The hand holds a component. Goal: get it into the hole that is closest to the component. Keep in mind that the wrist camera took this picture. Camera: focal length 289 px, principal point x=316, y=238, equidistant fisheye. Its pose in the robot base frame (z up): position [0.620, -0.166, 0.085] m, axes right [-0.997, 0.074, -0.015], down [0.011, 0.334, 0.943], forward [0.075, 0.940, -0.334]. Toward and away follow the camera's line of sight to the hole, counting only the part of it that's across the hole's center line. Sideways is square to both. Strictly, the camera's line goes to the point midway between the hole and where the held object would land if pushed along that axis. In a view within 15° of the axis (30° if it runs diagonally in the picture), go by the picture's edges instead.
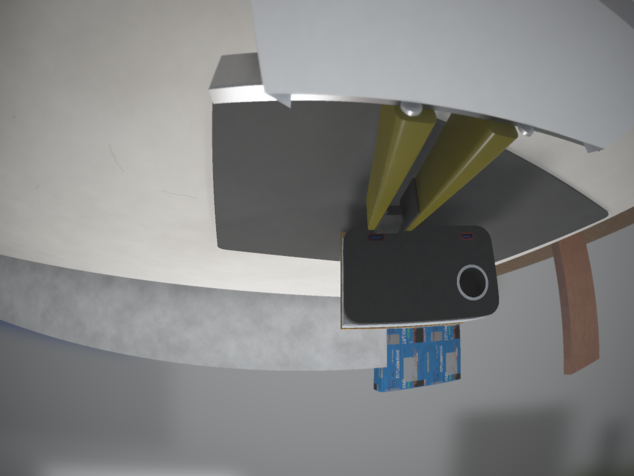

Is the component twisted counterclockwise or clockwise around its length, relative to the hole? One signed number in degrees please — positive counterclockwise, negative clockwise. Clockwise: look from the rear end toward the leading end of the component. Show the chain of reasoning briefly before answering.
Across its leading end, its midline runs from x=377, y=232 to x=391, y=231
Matched to the hole, that would run from x=377, y=232 to x=391, y=232
So it's rolled about 0°
Answer: 0
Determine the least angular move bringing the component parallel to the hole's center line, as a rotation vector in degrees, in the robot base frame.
[0, 0, 0]
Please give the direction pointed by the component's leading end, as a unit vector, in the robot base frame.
[0.00, 1.00, 0.00]
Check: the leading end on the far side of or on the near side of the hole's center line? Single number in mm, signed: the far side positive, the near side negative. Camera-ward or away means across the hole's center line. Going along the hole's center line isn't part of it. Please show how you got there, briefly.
Leading end at x=384, y=232, hole at x=376, y=237
Gap along the axis ≈ 8.1 mm
Pushed straight in, it lands at x=382, y=236
Its miss has a component of 2.3 px to the far side
Scale that way ≈ 1.57 px/mm
Offset = 2.3 / 1.57 = 1.5 mm
Answer: +1.5
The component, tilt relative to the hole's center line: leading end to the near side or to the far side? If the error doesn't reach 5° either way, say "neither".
neither
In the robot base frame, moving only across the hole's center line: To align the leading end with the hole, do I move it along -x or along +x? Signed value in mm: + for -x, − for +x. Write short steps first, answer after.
Move right ≈ -3.3 mm, along [-0.92, 0.00, 0.39]
Move to the far side ≈ -1.5 mm, along [-0.39, 0.00, -0.92]
x: -3.3 × -0.92 + -1.5 × -0.39 = 3.6 mm
Answer: -3.6
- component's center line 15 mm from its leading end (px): x=388, y=222
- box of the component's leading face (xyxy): [377, 229, 391, 234]
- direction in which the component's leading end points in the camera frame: [0.08, 0.33, 0.94]
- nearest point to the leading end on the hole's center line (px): x=377, y=232
